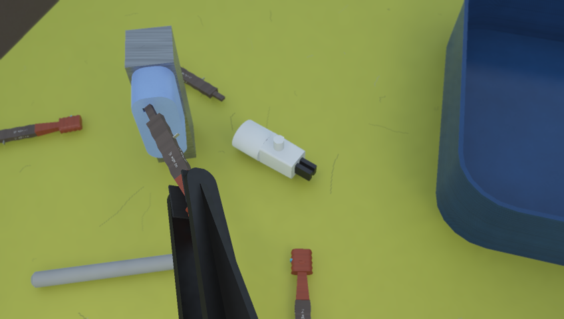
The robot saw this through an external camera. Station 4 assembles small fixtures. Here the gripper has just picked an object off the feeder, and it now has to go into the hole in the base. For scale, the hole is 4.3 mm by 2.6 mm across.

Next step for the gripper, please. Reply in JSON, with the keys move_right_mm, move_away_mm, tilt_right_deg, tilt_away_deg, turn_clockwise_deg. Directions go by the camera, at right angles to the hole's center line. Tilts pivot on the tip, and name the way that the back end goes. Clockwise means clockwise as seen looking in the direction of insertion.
{"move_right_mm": -0.2, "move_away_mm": 3.1, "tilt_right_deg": -19, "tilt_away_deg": 2, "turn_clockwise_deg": 28}
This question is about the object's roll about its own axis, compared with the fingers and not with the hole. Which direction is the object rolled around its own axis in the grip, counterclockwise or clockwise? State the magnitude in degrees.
Hard to tell from this view: probably between 36.0° clockwise and 8.0° counterclockwise. A closer look or another angle would help.
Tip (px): (148, 106)
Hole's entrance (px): (147, 109)
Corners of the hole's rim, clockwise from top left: (142, 108), (151, 107), (152, 111), (143, 112)
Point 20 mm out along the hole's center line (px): (148, 142)
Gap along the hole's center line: 1 mm
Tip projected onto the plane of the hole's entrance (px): (148, 105)
